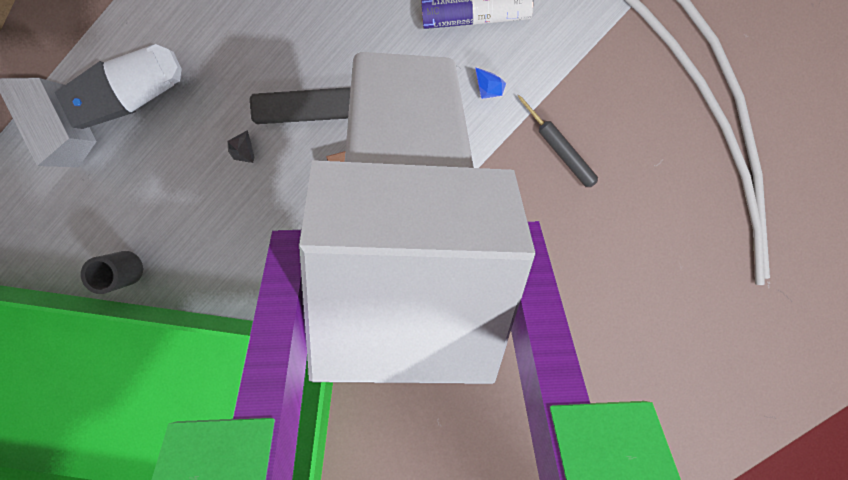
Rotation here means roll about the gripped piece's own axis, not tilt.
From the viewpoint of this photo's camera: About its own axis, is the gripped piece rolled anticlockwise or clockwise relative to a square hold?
clockwise
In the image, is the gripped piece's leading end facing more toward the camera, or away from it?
away
